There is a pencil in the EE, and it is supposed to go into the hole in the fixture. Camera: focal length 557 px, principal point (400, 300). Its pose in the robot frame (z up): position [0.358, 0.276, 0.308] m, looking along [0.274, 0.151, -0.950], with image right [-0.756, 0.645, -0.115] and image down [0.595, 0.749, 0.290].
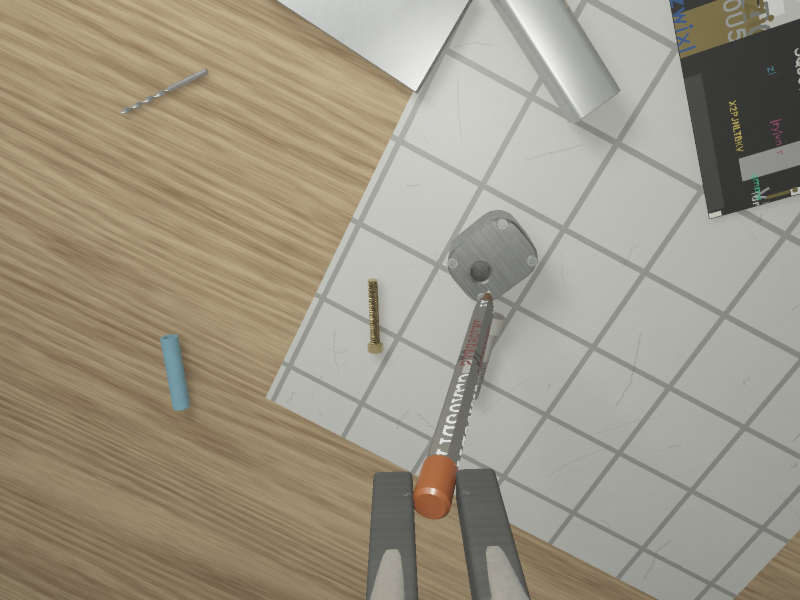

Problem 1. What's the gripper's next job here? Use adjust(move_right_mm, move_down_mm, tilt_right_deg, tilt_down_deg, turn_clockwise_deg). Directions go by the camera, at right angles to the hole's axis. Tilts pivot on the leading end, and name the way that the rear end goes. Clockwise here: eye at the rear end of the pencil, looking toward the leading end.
adjust(-4.1, -5.8, 7, -5, 0)
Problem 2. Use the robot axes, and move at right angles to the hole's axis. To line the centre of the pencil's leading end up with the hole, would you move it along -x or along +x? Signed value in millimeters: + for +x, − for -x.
-1
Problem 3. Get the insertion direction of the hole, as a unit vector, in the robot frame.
[0.00, 0.00, -1.00]
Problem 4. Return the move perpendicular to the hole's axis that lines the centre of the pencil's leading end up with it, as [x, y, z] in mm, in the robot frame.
[-0.6, -7.0, 0.0]
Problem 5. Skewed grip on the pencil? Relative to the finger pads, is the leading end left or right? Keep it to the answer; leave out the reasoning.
Right
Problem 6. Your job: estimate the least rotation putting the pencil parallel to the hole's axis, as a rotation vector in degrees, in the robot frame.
[-1, -9, 0]
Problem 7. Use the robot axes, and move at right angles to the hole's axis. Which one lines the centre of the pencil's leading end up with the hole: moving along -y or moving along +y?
-y
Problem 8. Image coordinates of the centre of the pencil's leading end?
(489, 291)
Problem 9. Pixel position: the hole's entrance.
(480, 272)
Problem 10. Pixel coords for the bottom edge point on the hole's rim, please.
(480, 282)
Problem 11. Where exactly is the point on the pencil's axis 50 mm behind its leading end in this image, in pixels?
(477, 334)
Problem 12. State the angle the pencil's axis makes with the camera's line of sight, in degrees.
21 degrees
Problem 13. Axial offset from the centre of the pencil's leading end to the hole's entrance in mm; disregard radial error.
Hard to tell when looking along the axis: about 6 to 36 mm. A look from the side would help.
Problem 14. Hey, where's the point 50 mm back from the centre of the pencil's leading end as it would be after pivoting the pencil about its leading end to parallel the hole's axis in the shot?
(493, 325)
